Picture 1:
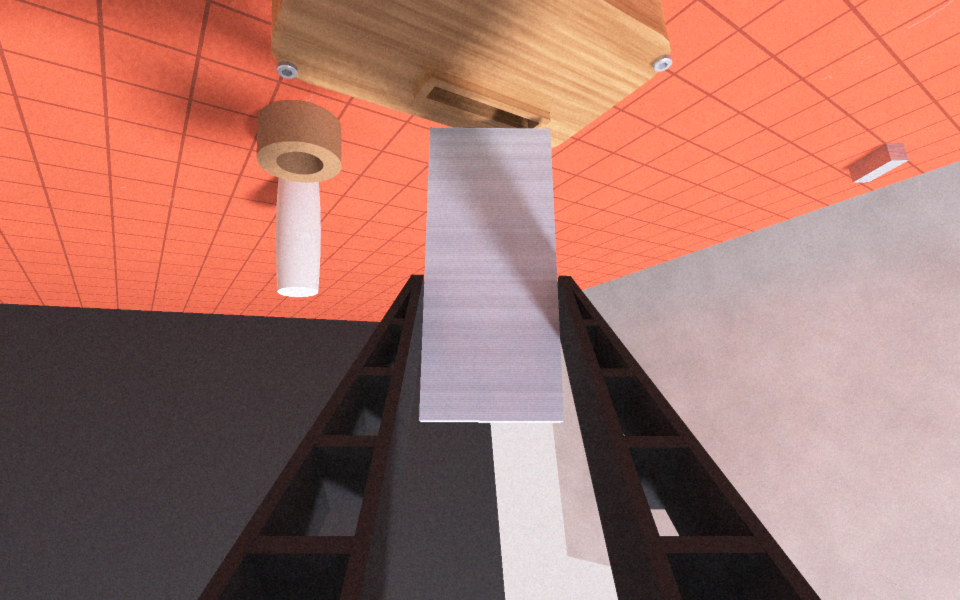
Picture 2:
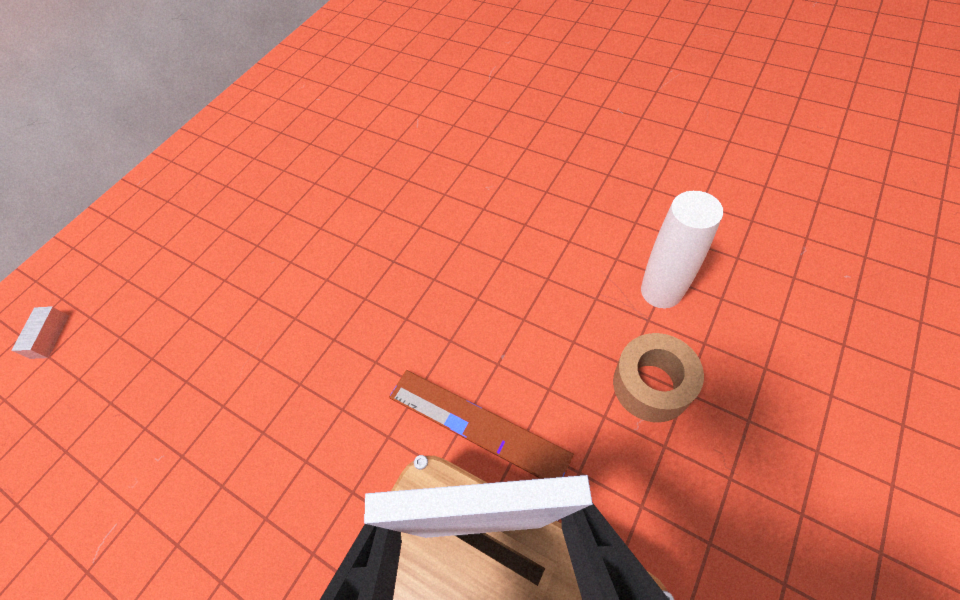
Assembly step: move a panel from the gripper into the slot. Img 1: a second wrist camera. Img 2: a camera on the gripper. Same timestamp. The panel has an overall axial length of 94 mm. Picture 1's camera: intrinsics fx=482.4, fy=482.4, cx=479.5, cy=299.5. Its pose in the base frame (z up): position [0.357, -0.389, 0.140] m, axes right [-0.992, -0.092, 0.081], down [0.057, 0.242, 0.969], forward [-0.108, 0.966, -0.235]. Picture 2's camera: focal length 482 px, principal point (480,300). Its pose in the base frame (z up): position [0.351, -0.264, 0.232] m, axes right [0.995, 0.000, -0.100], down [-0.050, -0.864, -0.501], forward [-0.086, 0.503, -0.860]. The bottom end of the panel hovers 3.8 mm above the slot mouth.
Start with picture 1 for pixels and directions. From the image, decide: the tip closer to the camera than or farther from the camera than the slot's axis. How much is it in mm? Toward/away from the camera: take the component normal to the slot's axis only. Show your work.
Tip at (490,132), slot at (486,111)
Gap along the axis ≈ 3.8 mm
Pushed straight in, it lands at (489,122)
Its miss has a component of 11.2 px farther from the camera
Scale that way ≈ 1.83 px/mm
Offset = 11.2 / 1.83 = 6.1 mm
Answer: 6.1 mm farther
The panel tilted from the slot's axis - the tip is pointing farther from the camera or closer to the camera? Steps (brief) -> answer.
If it were straight, the panel would be seen about 57° from end-on
It's seen about 54° from end-on
Its tail end leans 57 - 54 = 3° closer to the camera, so its tip points farther from the camera
Answer: farther
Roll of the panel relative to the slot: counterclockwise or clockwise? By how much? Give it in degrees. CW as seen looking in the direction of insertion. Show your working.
Across its tip, its midline runs from (430,131) to (549,132)
Matched to the slot, that would run from (437,110) to (535,151)
So it's rolled about 33° counterclockwise
Answer: 33° counterclockwise
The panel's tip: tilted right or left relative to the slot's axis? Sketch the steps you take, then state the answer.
Tip at (490,132)
50 mm back along its center line: (490,273)
If it were straight, that would be at (503,275)
The difference has a component of 12.9 px left
At about 3.27 px/mm, that's 12.9 / 3.27 = 3.9 mm
Its tail end leans asin(3.9 / 50) = 4° that way, so its tip points right
Answer: right
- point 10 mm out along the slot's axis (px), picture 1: (488,138)
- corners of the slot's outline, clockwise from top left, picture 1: (434,86), (539,123), (528,132), (425,97)
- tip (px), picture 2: (482,525)
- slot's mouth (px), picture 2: (488,545)
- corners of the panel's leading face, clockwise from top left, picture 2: (425,522), (537,513), (539,528), (425,537)
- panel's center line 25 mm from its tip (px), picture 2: (481,521)
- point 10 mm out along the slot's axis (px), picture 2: (485,543)
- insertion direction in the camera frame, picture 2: [0.10, 0.50, 0.86]
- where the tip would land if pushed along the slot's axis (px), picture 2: (483,526)
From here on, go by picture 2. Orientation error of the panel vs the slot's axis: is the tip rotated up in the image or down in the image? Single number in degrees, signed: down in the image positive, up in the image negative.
-3
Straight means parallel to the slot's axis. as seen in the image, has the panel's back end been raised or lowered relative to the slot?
it's been lowered.
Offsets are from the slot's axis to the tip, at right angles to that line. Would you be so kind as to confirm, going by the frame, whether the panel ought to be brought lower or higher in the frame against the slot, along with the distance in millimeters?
Lower, 5.9 mm
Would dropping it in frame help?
Yes
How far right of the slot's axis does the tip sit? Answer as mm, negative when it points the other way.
-1.7
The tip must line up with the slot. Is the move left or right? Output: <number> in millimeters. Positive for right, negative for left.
1.7
